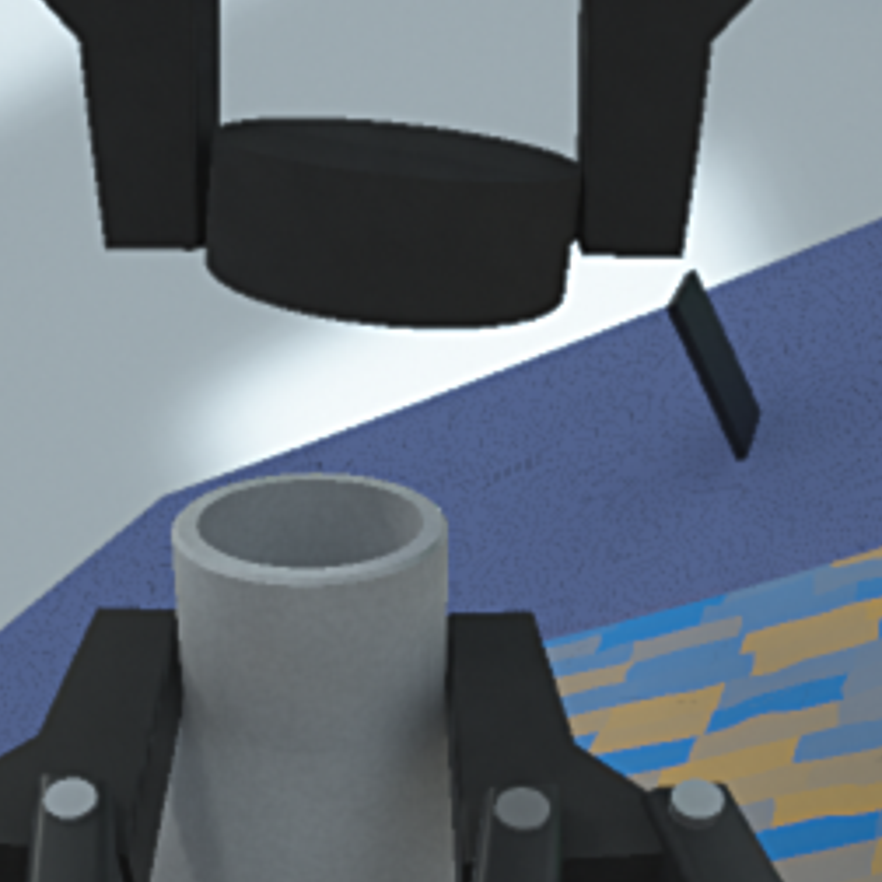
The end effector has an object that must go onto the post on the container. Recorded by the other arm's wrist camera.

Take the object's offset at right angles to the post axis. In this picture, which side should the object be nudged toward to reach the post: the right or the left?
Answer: It should be nudged toward the left.
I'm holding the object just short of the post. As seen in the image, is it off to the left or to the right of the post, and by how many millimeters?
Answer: To the right, 7.6 mm
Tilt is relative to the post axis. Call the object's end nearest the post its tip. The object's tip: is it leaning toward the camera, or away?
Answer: away
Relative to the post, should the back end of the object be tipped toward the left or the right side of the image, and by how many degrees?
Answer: Toward the left side, 6 degrees
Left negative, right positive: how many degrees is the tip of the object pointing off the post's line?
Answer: -6°
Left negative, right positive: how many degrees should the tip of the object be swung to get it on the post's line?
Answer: 6°
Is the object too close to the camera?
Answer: Yes.
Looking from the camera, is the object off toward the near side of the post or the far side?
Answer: Near side
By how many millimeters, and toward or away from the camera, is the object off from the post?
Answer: 1.5 mm toward the camera.
